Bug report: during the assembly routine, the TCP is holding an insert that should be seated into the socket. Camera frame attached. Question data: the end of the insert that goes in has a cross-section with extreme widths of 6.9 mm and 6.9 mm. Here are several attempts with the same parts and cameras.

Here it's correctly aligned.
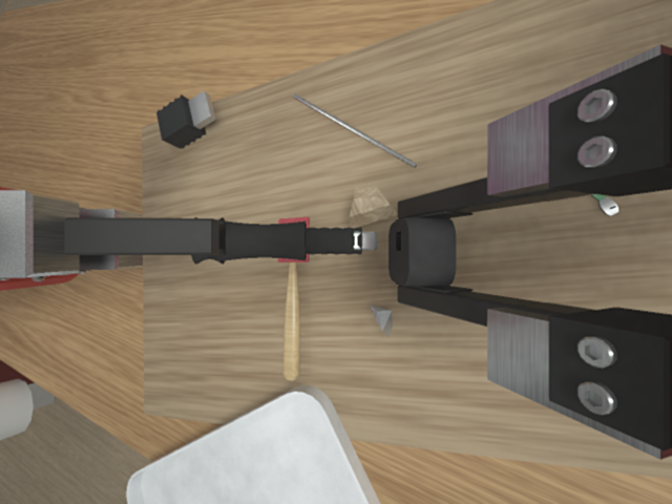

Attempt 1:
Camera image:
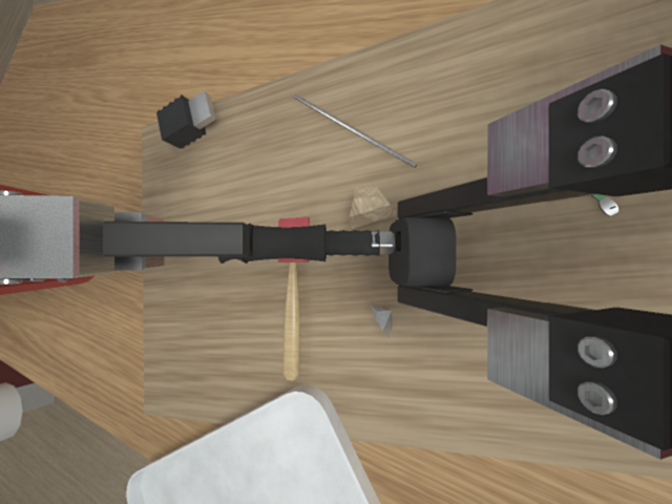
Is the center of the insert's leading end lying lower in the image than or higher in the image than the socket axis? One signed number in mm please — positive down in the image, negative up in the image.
0.7

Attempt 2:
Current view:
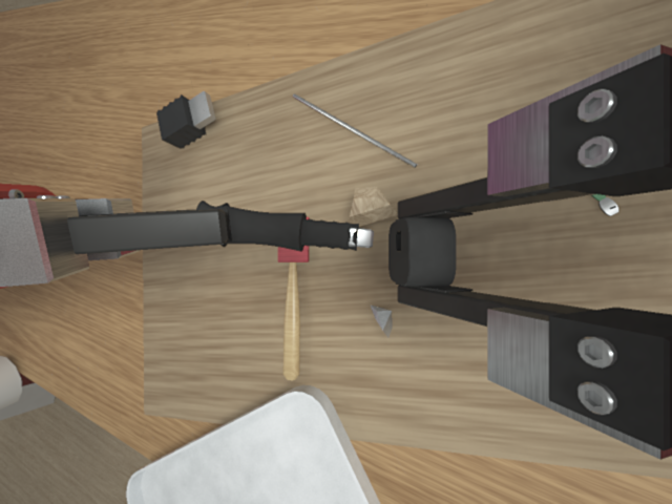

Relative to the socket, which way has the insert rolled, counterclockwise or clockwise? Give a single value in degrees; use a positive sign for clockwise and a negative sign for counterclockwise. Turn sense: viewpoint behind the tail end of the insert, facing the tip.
5

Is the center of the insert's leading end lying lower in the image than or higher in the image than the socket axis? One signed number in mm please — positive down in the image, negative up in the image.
-0.9

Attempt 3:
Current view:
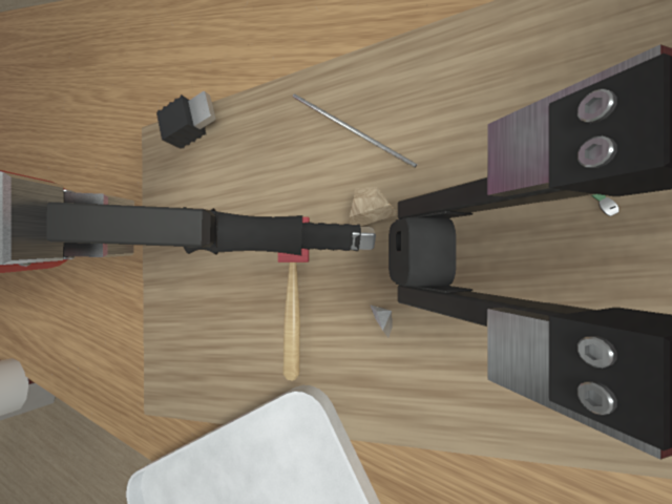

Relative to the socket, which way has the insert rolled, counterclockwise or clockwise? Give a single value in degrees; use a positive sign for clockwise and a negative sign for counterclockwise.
27

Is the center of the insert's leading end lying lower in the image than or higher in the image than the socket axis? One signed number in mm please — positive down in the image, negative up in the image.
-0.9

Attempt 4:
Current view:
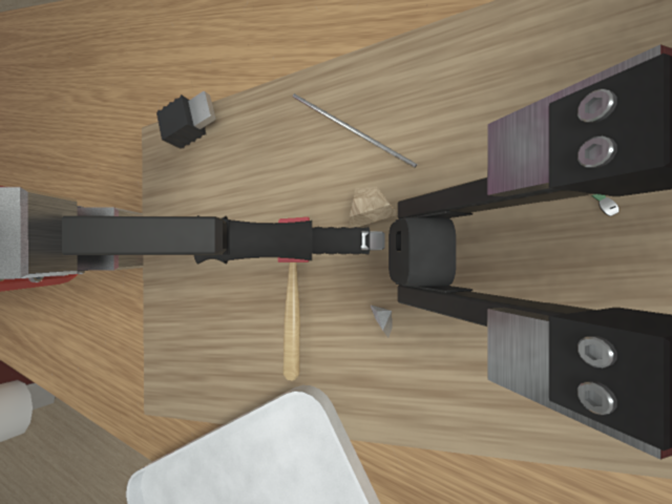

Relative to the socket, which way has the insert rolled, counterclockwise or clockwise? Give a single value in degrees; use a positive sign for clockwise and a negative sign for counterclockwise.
0

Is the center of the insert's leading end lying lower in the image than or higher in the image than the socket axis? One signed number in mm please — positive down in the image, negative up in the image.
-0.1

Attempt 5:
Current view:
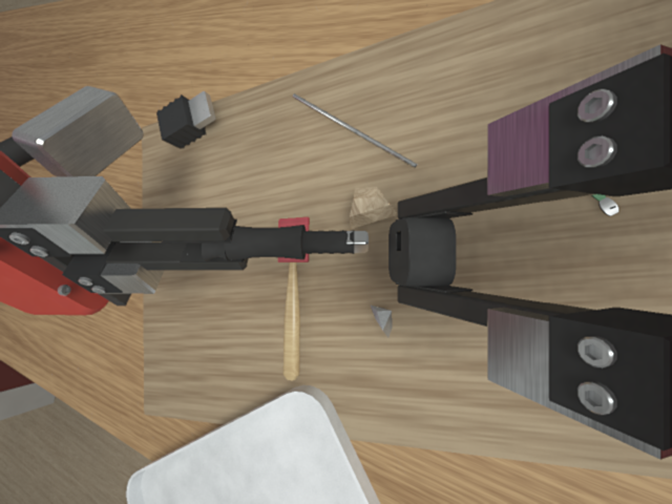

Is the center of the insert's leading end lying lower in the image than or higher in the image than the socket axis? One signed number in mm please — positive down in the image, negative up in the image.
0.3
